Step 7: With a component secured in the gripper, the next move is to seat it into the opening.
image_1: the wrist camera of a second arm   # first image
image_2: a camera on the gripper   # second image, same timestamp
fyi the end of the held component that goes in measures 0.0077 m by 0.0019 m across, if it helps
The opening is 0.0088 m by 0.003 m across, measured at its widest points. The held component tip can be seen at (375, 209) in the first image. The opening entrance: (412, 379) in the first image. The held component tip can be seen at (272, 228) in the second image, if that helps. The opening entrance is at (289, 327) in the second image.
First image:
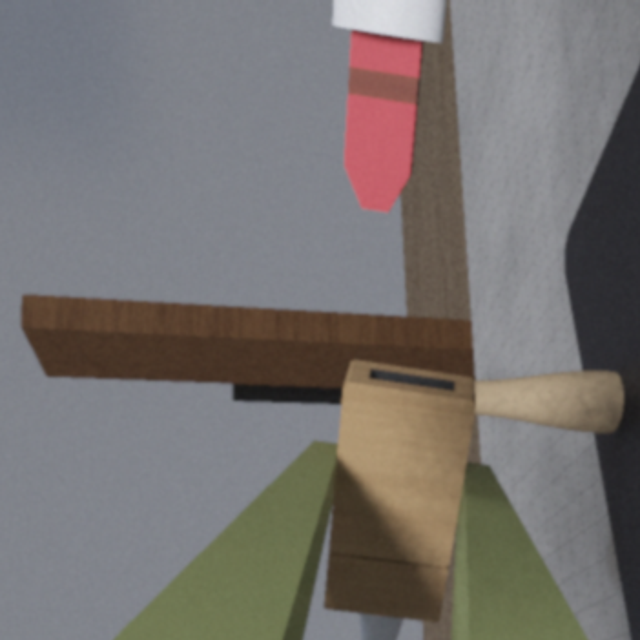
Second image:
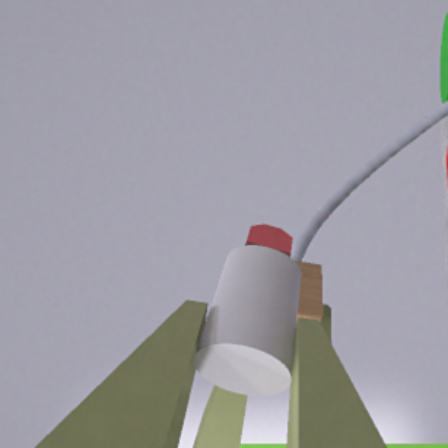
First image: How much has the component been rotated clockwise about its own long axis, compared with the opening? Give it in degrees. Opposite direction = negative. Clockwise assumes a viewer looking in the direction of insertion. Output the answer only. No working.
6
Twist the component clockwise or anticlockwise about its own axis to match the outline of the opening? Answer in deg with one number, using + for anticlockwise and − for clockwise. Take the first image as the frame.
6
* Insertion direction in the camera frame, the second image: [-0.01, -0.54, 0.84]
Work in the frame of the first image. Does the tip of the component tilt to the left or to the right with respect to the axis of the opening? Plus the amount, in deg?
Right, 2 degrees
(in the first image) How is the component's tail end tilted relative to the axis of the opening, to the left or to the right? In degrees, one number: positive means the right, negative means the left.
-2
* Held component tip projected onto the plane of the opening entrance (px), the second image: (275, 207)
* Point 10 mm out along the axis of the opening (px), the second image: (288, 351)
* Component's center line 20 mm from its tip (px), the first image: (389, 18)
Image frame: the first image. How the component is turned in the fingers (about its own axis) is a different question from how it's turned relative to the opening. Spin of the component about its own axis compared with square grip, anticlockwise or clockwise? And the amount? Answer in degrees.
Clockwise, 6 degrees
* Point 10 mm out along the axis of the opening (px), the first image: (424, 282)
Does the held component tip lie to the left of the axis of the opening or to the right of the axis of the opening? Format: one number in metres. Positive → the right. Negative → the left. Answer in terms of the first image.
-0.006
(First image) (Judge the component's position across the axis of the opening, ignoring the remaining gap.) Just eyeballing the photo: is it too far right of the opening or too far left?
It's too far left.
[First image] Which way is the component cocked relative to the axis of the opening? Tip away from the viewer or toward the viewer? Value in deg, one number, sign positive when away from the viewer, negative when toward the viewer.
-2
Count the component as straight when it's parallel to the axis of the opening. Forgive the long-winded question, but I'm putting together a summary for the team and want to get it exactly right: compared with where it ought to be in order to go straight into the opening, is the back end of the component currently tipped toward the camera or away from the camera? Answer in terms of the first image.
Away
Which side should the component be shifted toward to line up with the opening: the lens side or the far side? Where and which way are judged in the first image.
the lens side
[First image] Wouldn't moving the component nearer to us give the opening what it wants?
Yes
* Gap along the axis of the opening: 0.011 m
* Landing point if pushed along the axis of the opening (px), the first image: (366, 299)
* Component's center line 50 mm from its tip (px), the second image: (244, 364)
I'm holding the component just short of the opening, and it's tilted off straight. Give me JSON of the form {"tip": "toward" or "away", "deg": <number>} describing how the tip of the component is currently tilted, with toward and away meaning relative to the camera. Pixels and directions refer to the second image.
{"tip": "away", "deg": 2}
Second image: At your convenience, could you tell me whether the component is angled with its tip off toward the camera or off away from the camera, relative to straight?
Away
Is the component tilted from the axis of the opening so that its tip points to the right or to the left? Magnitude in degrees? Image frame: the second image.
Right, 2 degrees
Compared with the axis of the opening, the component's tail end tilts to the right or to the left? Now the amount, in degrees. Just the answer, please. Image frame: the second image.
Left, 2 degrees
